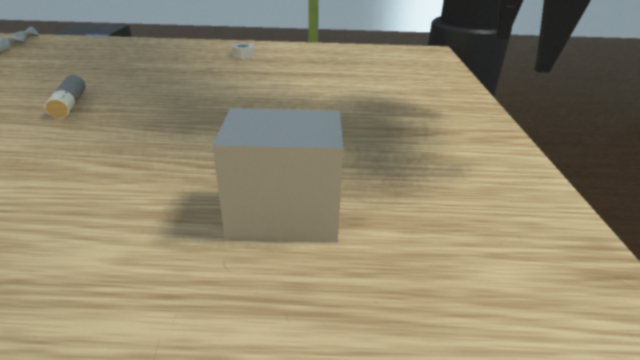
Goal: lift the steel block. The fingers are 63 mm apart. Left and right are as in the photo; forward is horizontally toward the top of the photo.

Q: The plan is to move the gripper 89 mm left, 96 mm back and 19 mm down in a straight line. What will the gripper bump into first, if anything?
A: Nothing
